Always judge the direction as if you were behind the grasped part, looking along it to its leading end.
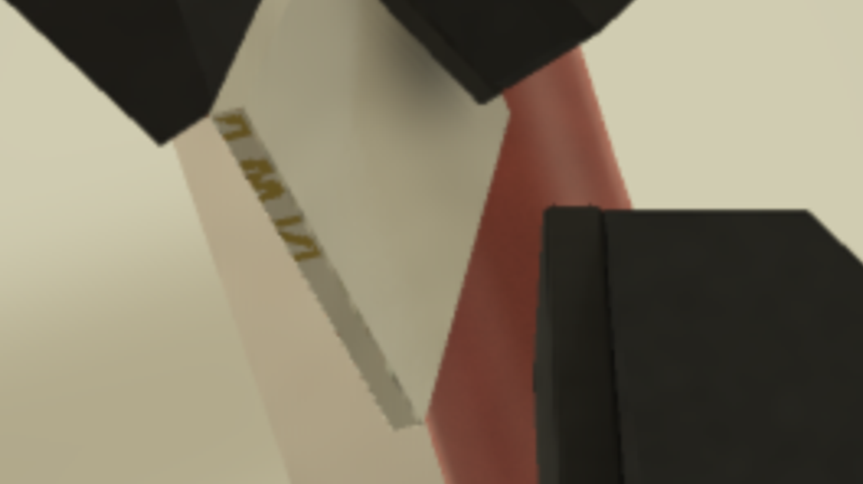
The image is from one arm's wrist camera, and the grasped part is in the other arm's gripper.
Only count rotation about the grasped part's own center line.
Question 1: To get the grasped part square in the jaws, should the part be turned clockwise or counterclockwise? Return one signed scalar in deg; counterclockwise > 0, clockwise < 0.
-18

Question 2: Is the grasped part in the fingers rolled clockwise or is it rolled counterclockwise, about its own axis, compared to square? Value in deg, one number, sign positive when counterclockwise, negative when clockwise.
18

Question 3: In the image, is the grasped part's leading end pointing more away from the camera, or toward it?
Toward
